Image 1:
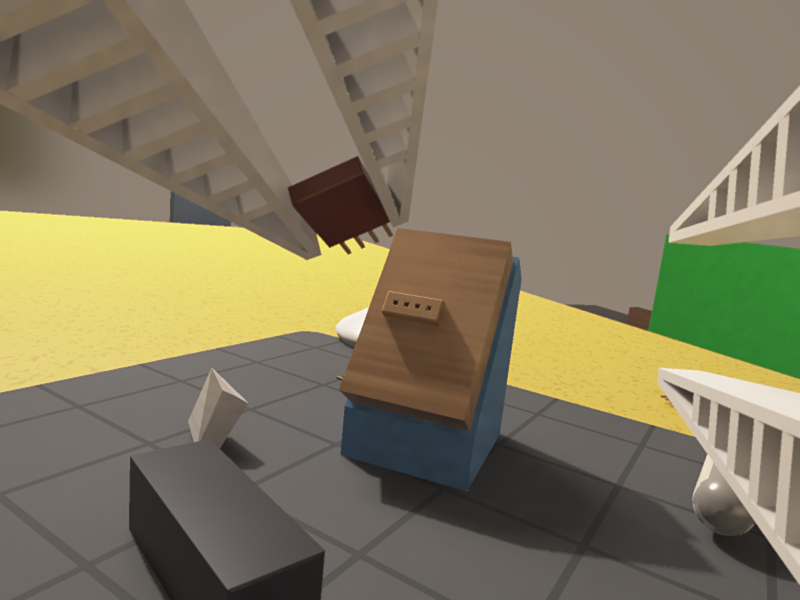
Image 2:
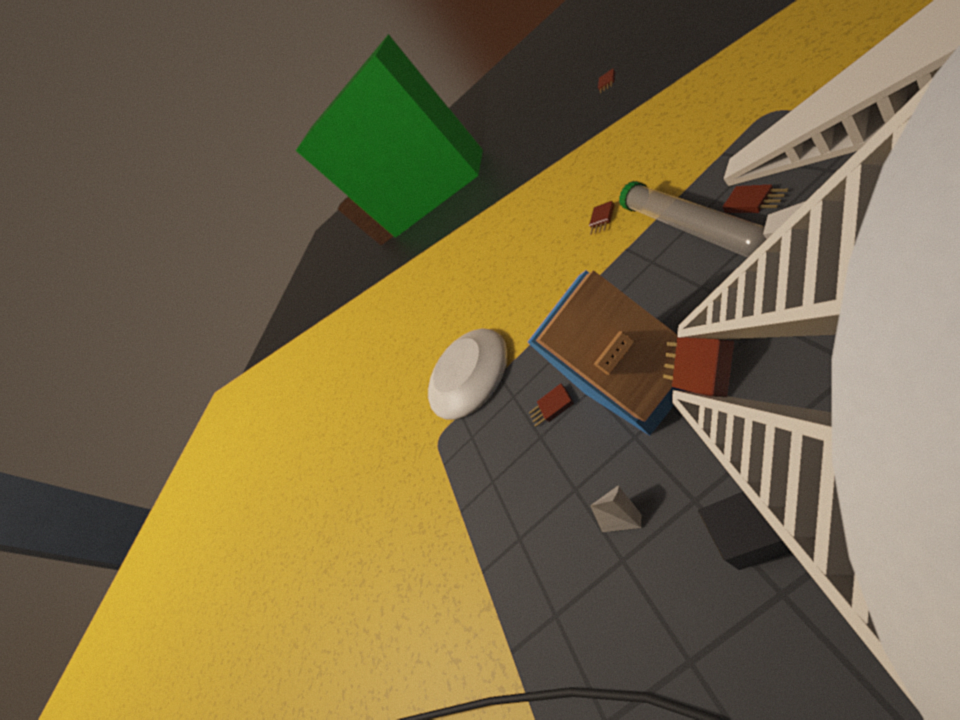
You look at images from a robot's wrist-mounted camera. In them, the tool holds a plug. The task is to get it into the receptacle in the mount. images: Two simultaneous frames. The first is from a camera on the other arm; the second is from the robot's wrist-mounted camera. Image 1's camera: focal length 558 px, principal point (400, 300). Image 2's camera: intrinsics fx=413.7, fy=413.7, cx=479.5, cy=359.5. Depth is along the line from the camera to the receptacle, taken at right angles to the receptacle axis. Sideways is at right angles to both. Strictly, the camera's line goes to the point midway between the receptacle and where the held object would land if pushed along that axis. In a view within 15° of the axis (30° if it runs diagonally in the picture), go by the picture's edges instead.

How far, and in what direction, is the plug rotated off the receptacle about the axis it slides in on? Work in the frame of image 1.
33 degrees counterclockwise
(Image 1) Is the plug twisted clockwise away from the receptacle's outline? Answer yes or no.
No
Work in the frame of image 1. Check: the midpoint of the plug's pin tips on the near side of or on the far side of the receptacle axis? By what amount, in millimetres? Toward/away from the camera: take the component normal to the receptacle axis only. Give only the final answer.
Near side, 3.4 mm
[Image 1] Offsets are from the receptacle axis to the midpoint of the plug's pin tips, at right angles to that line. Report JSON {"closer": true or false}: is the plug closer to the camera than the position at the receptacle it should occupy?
{"closer": true}
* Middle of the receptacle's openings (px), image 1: (411, 305)
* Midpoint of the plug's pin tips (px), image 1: (370, 243)
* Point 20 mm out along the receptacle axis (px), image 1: (395, 271)
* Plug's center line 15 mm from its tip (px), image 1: (346, 211)
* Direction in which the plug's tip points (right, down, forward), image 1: [0.27, 0.36, 0.89]
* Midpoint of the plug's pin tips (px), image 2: (666, 360)
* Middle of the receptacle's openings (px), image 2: (615, 353)
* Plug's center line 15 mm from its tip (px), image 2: (695, 364)
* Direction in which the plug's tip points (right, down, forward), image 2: [-0.10, -0.09, 0.99]
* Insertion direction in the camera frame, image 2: [0.00, -0.01, 1.00]
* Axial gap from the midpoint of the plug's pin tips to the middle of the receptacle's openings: 39.7 mm
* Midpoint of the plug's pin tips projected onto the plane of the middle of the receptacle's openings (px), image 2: (624, 358)
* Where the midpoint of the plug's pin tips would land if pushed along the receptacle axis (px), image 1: (408, 318)
